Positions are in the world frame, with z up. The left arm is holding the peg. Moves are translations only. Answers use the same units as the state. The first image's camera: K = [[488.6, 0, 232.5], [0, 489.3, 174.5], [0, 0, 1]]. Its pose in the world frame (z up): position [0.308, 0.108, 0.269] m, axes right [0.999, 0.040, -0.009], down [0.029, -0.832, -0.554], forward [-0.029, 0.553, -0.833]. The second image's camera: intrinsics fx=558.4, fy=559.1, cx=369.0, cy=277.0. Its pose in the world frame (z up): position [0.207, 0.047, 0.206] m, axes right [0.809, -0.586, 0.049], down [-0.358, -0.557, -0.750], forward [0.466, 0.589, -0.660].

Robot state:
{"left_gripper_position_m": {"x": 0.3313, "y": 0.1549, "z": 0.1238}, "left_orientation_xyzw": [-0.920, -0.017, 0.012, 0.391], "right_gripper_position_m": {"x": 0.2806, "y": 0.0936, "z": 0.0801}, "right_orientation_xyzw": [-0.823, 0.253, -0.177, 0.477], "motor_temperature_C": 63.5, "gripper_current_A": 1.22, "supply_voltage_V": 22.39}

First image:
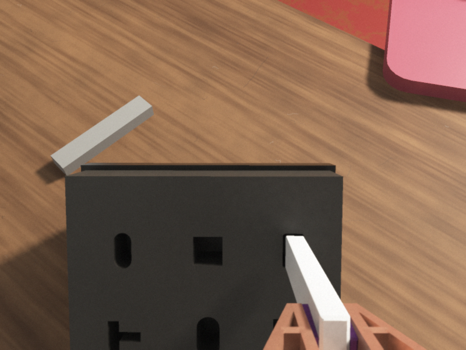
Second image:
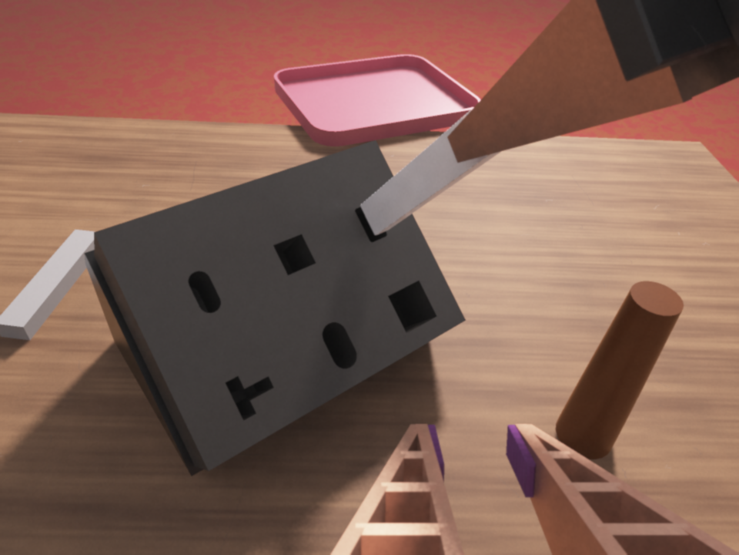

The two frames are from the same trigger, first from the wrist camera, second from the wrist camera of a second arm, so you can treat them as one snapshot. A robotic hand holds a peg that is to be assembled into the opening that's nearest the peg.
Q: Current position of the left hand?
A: {"x": 0.3313, "y": 0.1549, "z": 0.1238}

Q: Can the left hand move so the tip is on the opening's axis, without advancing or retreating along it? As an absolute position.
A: {"x": 0.3313, "y": 0.1542, "z": 0.1233}

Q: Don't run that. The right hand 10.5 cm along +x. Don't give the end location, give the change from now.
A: {"x": 0.1050, "y": 0.0000, "z": 0.0000}
